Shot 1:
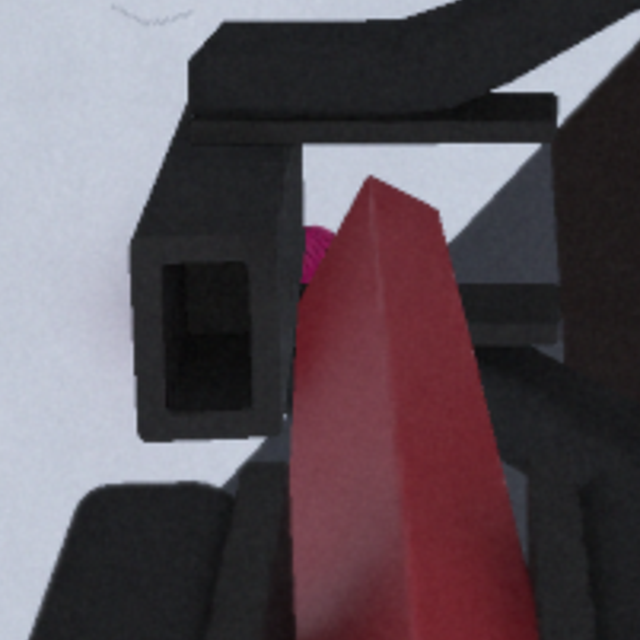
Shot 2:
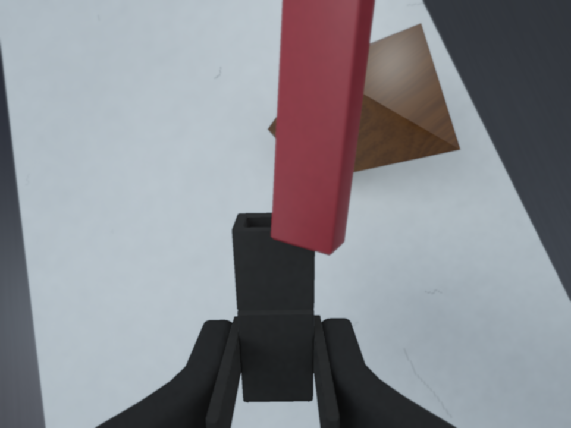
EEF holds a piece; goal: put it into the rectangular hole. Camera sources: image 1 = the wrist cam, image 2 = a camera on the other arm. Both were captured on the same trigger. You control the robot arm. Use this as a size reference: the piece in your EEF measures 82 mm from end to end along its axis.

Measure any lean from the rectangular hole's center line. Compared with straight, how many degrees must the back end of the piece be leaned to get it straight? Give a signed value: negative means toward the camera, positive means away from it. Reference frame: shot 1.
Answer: +4°

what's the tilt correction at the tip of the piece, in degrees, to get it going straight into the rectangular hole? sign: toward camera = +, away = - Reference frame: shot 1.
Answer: +4°

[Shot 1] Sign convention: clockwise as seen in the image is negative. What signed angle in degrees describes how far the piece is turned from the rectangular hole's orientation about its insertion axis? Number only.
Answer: -30

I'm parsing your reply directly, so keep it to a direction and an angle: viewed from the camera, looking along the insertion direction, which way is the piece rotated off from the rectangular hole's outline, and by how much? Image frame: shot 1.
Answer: clockwise 30°

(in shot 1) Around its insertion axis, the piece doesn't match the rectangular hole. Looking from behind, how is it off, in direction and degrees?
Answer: Clockwise by 30°

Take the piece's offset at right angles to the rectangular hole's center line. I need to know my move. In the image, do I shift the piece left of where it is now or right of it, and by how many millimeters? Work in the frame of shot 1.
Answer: Left of it, 11 mm

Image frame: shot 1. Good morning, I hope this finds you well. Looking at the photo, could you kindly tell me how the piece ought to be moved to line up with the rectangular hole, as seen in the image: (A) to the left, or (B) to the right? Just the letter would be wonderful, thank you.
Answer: A

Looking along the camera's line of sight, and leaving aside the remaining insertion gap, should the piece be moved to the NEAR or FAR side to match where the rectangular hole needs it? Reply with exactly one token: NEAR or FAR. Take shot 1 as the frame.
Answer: FAR

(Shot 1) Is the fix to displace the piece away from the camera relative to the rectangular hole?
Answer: Yes

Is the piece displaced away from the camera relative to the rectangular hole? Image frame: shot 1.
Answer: No
